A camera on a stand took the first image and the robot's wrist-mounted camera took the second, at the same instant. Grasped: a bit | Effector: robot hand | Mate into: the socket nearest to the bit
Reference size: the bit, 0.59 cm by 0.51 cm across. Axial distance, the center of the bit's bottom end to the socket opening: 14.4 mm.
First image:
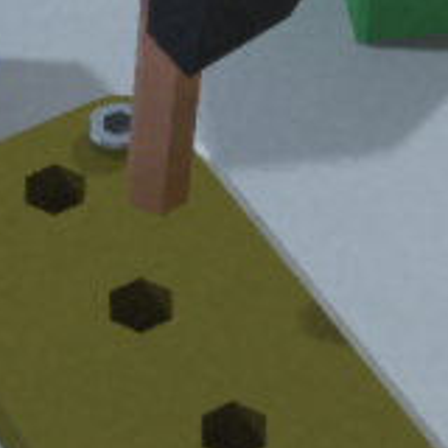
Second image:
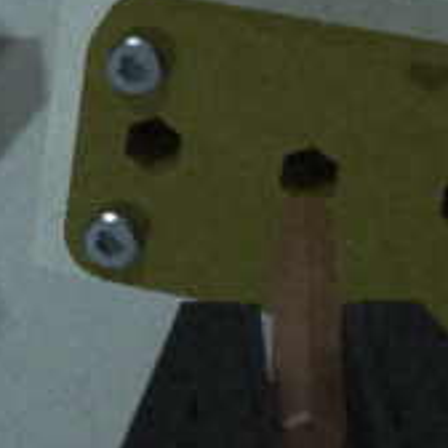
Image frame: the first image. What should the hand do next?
Tilt the bit's back end 4.1 degrees left, pivoting on its tip. Turn it 8.3 degrees clockwise, as seen from its back end. Shift the bit 1.6 mm left and 1.0 mm toward the camera. Then slide it straight in.
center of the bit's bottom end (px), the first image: (156, 194)
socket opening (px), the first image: (140, 305)
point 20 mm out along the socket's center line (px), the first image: (137, 160)
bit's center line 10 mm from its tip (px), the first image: (163, 118)
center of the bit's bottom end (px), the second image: (304, 221)
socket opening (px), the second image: (309, 175)
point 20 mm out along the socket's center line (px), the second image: (299, 270)
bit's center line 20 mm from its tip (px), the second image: (306, 326)
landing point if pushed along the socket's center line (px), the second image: (311, 158)
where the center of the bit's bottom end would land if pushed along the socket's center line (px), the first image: (158, 296)
